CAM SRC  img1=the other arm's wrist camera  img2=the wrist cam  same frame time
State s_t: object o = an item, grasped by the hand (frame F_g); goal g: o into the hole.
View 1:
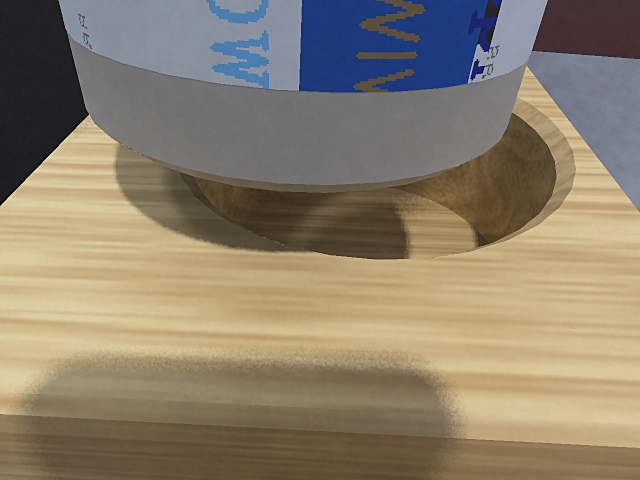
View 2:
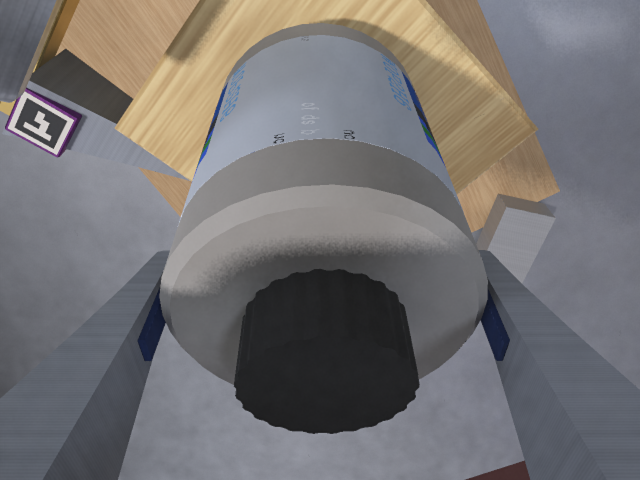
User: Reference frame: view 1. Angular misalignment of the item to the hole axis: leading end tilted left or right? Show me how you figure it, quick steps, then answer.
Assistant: Leading end at (301, 100)
10 mm back along its center line: (304, 22)
If it were straight, that would be at (299, 24)
The difference has a component of 4.6 px right
At about 7.94 px/mm, that's 4.6 / 7.94 = 0.6 mm
Its tail end leans asin(0.6 / 10) = 3° that way, so its leading end points left
=> left

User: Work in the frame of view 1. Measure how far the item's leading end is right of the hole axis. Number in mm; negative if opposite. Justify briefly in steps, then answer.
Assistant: Leading end at (301, 100), hole at (370, 129)
Gap along the axis ≈ 9.0 mm
Pushed straight in, it lands at (303, 156)
Its miss has a component of 65.8 px left
Scale that way ≈ 6.3 px/mm
Offset = 65.8 / 6.3 = 10.4 mm
=> -10.4

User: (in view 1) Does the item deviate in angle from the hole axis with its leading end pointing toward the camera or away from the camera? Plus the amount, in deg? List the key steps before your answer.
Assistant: Leading end at (301, 100)
10 mm back along its center line: (304, 22)
If it were straight, that would be at (299, 24)
The difference has a component of 2.0 px away from the camera
At about 2.44 px/mm, that's 2.0 / 2.44 = 0.8 mm
Its tail end leans asin(0.8 / 10) = 5° that way, so its leading end points toward the camera
=> toward, 5 degrees

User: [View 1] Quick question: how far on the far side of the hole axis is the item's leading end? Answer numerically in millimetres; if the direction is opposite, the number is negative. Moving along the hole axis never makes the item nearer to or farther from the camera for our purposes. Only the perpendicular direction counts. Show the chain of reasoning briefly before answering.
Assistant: View 1: leading end at (301, 100), hole at (370, 129)
View 2: leading end at (318, 123), hole at (318, 154)
Let g be the gap along the axis, d the offset away from view 1's camera, and s the offset to the right in view 1
s ≈ -10.4 mm
In view 1 it looks 3.5 mm out along the axis: 0.89 g + 0.46 d + 0.03 s = 3.5
In view 2 it looks -0.2 mm across the axis (right is positive): 0.76 d - 0.65 s = -0.2
Solving: g = 9.0 mm, d = -9.2 mm
=> -9.2
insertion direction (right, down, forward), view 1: [0.00, 0.76, 0.65]
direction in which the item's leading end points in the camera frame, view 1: [-0.06, 0.80, 0.59]
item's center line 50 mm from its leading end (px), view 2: (322, 246)
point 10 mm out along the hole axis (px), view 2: (318, 170)
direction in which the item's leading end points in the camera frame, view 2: [-0.02, -0.67, 0.74]
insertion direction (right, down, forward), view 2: [0.00, -0.60, 0.80]
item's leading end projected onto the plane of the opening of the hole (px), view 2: (318, 111)
